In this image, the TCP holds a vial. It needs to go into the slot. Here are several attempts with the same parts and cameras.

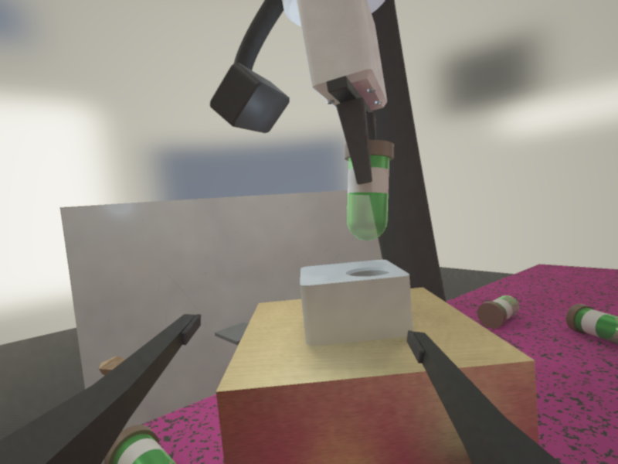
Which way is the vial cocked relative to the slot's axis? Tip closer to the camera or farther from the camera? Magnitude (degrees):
3 deg closer
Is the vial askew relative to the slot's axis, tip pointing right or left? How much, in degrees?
6 deg left
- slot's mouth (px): (368, 271)

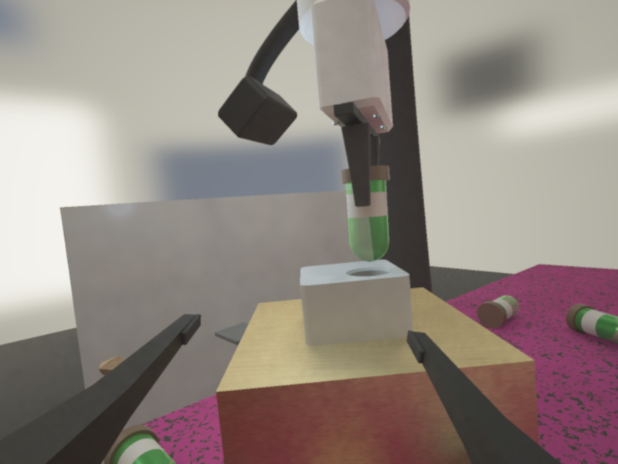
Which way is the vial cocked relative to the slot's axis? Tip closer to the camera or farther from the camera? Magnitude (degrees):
1 deg farther
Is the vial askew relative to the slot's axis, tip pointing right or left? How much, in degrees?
1 deg left
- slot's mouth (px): (368, 271)

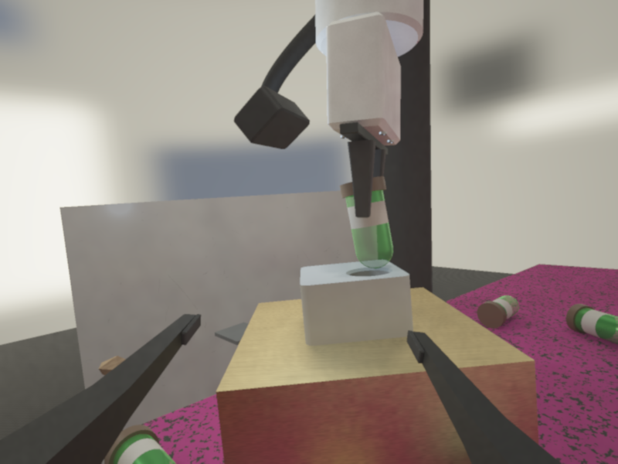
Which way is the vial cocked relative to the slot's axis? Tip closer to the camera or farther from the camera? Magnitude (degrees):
1 deg closer
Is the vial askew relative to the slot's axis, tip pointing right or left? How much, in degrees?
6 deg right
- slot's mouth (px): (368, 271)

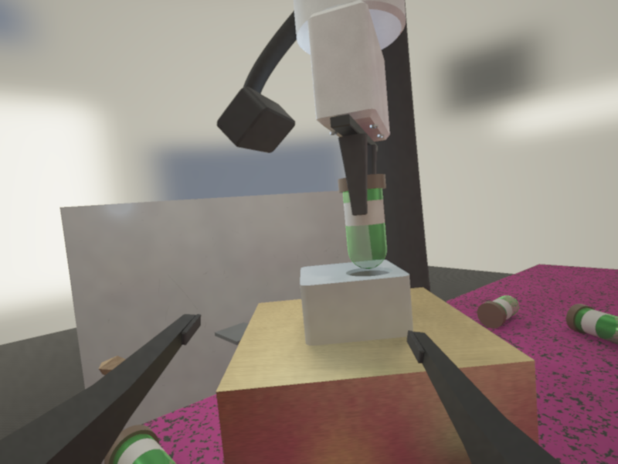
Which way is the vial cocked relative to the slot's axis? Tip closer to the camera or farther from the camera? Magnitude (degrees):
0 deg
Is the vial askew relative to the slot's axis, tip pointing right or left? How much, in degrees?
0 deg
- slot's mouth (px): (368, 271)

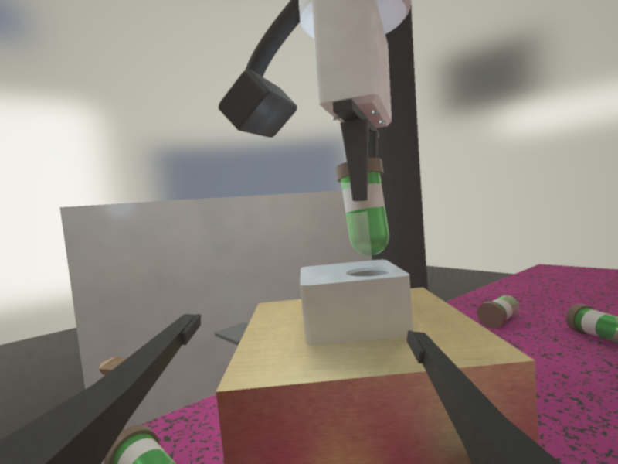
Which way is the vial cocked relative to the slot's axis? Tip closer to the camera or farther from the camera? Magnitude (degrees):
6 deg closer
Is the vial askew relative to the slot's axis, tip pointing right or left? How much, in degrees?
4 deg right
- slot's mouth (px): (368, 271)

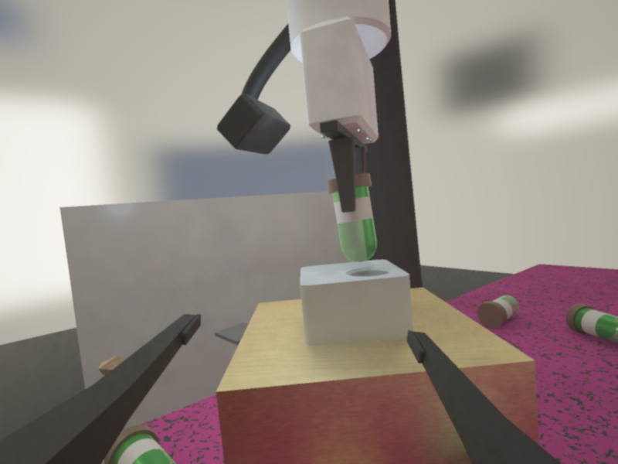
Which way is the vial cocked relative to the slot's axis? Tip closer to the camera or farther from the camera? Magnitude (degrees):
1 deg closer
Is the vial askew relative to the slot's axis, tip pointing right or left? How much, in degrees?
4 deg right
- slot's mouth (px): (368, 271)

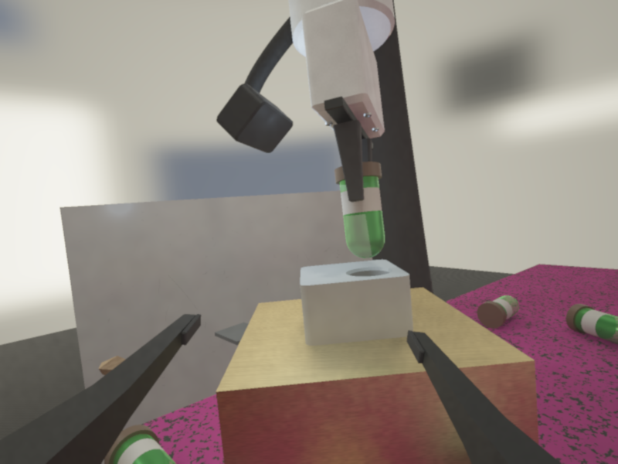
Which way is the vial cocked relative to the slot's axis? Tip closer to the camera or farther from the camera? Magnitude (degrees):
5 deg closer
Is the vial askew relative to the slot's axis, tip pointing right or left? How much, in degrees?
2 deg right
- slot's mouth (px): (368, 271)

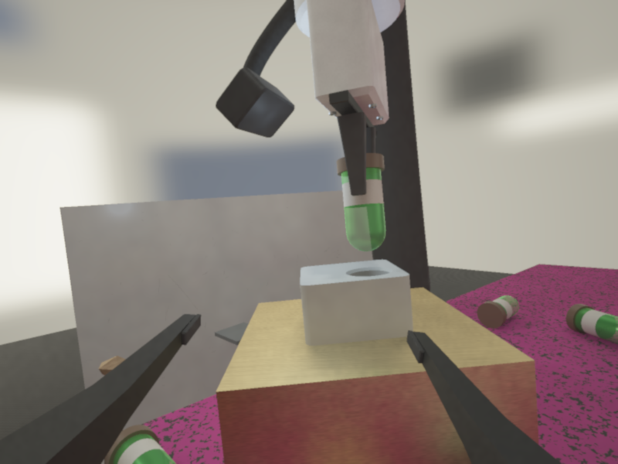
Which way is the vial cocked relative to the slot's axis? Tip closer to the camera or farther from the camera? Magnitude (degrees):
5 deg closer
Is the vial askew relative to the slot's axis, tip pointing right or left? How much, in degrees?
0 deg
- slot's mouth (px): (368, 271)
